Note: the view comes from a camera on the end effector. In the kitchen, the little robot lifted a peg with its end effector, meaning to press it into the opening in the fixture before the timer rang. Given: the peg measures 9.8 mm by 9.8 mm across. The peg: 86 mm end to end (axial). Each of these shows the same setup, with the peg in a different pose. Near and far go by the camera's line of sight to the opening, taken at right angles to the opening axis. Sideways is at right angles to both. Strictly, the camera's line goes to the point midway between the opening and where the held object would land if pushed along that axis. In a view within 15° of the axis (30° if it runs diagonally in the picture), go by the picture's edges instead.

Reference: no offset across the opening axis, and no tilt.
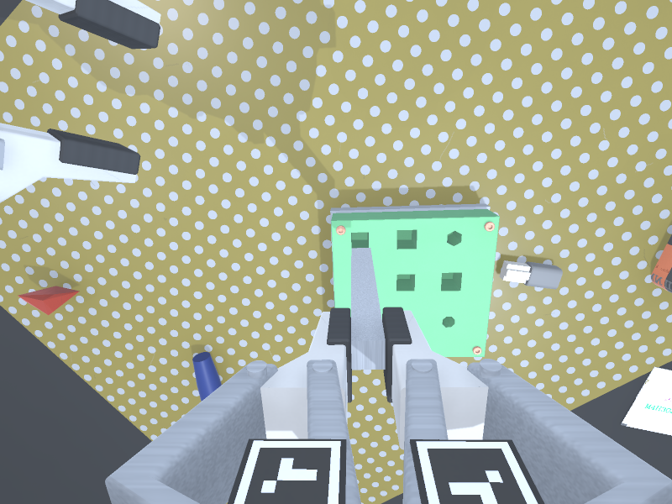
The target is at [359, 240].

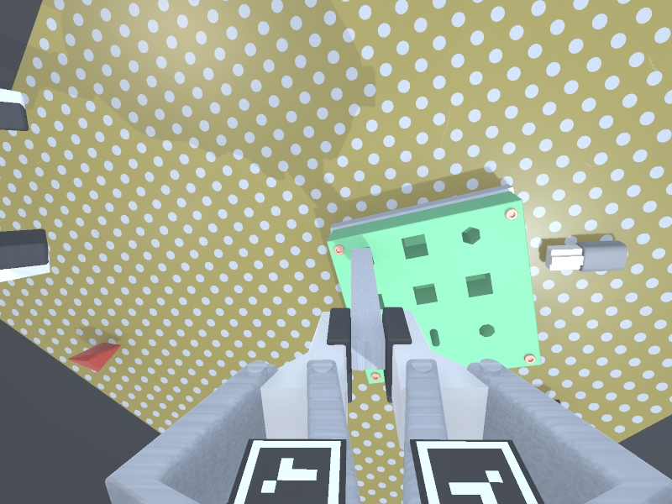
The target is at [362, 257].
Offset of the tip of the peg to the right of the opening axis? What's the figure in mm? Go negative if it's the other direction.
-0.8
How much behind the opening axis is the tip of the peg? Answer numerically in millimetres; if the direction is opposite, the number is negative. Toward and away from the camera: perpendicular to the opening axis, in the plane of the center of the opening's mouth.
-1.5
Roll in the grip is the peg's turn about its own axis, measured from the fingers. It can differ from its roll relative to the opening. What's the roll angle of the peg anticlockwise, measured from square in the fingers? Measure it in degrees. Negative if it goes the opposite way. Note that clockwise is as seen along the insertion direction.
0
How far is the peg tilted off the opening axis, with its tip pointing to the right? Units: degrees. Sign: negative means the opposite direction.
-6
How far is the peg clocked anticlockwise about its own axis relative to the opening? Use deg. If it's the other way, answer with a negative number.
-13
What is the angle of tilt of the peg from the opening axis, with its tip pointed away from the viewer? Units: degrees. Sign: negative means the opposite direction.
4
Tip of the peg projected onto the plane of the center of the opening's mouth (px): [361, 254]

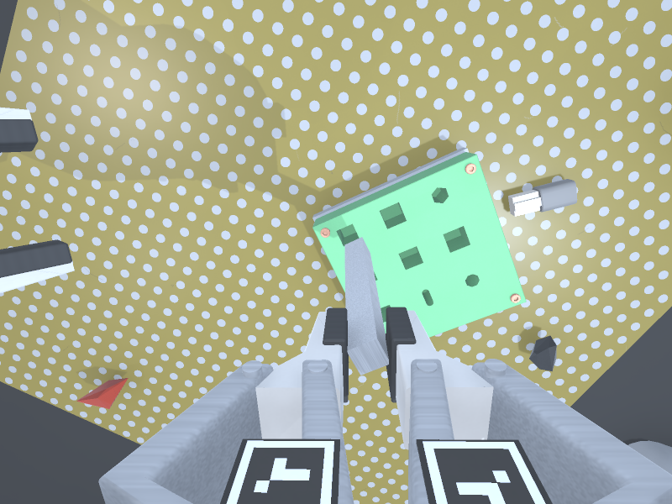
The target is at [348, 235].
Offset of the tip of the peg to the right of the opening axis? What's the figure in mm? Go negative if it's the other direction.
5.0
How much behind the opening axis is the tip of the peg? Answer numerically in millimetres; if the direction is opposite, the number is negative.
0.9
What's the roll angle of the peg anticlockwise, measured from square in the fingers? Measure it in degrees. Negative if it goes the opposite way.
25
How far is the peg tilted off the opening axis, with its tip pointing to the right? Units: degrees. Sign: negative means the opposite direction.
-1
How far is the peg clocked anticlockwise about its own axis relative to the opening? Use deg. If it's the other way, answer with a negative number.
2
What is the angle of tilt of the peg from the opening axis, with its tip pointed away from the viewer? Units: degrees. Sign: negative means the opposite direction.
-3
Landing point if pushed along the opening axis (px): [356, 236]

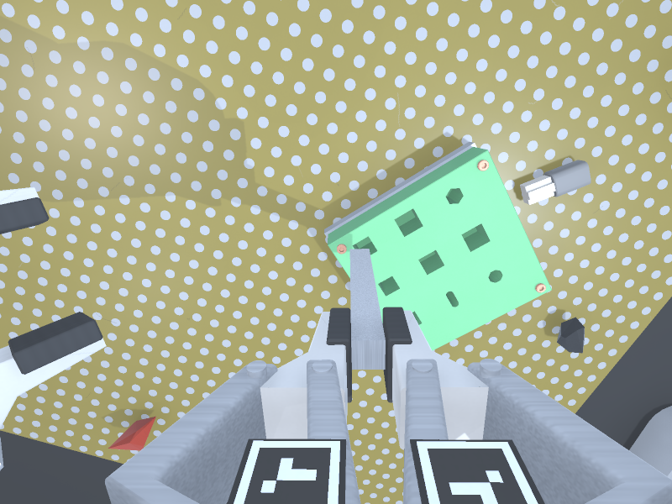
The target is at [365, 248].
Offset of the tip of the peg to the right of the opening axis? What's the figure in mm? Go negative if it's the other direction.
-4.0
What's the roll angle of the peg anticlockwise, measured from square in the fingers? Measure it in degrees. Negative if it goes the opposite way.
0
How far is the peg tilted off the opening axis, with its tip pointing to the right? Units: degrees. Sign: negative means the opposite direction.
2
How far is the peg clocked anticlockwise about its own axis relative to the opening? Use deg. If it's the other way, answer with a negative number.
-30
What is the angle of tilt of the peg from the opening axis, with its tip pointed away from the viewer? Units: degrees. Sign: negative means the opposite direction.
3
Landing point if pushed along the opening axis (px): [357, 248]

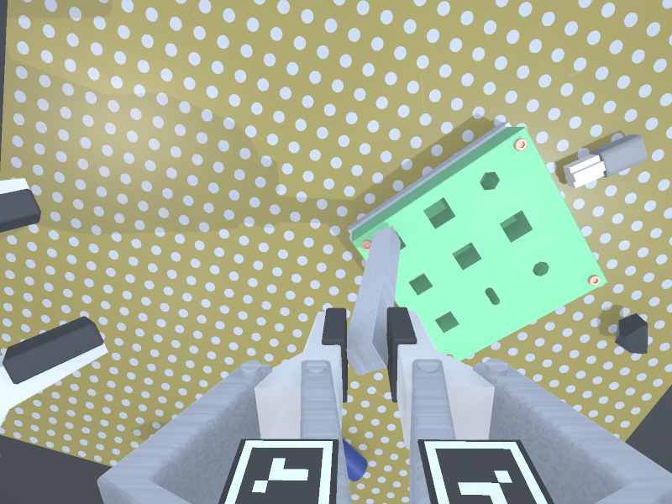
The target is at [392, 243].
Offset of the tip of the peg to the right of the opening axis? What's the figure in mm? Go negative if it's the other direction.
-1.4
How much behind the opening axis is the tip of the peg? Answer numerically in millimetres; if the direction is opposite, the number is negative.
-4.7
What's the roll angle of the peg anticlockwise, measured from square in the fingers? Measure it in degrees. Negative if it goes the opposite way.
27
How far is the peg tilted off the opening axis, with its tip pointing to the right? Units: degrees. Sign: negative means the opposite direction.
12
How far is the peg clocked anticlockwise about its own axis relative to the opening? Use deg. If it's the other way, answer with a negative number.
-7
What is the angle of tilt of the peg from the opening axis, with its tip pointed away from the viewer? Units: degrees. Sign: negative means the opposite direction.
-4
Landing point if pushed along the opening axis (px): [387, 236]

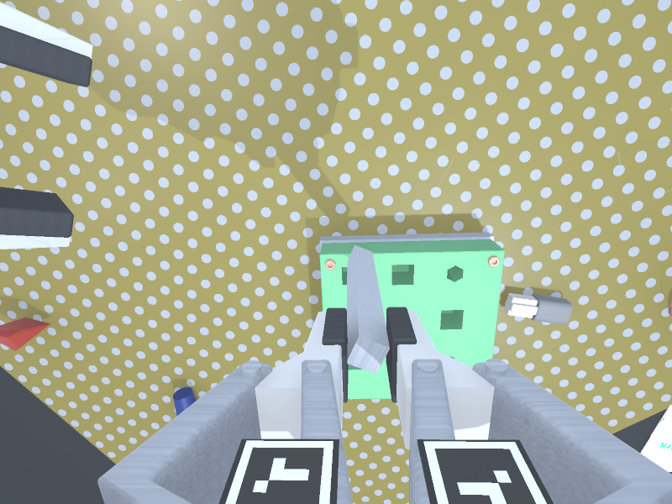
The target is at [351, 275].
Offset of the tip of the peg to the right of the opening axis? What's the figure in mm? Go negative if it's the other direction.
4.6
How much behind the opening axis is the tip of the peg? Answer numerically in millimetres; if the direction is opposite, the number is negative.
-12.0
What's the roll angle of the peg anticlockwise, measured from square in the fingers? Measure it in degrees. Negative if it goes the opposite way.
-24
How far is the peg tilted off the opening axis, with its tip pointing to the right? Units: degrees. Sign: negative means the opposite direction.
0
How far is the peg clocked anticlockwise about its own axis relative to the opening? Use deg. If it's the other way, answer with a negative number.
-24
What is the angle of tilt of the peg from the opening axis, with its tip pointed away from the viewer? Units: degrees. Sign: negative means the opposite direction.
0
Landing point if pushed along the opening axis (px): [359, 254]

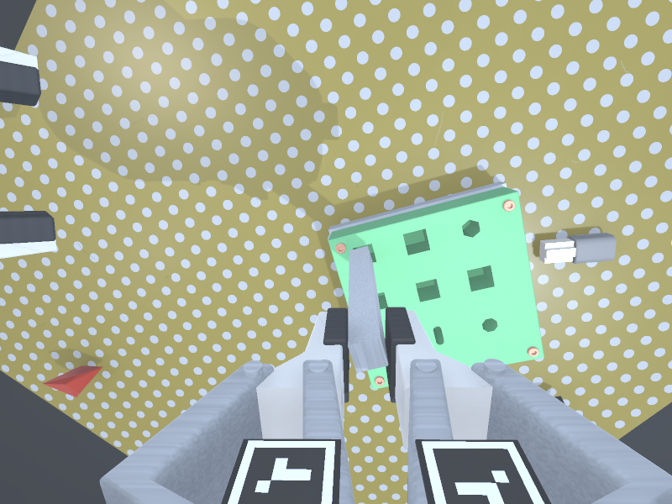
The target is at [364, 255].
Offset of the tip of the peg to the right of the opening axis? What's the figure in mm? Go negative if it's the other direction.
-1.7
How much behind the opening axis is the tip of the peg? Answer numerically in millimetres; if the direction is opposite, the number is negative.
0.1
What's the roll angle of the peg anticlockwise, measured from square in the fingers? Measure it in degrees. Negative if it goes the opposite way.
15
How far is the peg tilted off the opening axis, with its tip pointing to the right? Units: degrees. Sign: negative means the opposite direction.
-3
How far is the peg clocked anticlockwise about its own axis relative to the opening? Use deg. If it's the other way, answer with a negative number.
0
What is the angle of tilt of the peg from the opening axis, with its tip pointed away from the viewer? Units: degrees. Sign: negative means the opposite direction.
-2
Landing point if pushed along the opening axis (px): [361, 255]

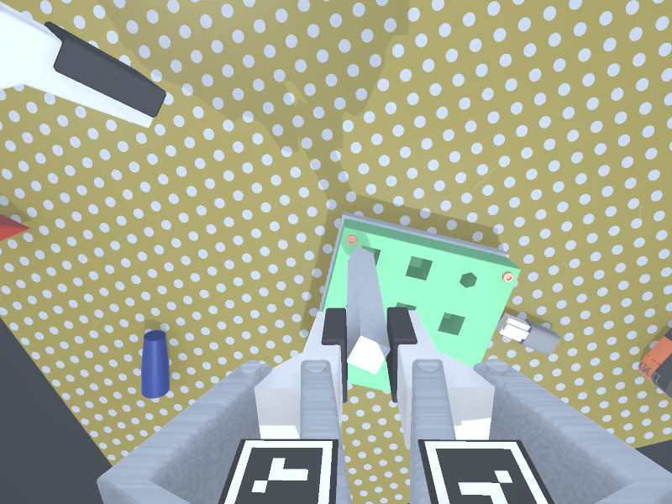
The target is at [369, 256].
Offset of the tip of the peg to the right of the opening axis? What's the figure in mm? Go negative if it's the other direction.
-4.4
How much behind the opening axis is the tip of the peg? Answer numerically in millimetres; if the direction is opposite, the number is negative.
-1.8
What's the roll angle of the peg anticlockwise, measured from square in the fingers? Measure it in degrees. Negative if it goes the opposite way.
-27
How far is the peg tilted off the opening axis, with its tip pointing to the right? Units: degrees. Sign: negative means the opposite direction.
0
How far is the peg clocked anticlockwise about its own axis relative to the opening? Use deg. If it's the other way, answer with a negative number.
-12
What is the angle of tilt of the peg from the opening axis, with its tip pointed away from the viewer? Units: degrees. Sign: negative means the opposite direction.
0
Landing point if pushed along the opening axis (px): [360, 254]
